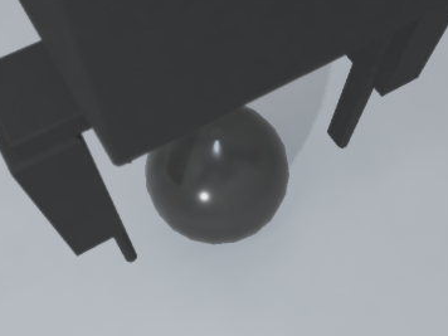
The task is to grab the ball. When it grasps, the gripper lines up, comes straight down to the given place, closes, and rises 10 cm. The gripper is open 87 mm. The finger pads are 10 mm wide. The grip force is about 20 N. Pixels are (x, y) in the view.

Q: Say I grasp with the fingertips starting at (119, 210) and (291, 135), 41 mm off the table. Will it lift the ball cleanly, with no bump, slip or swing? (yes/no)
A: yes
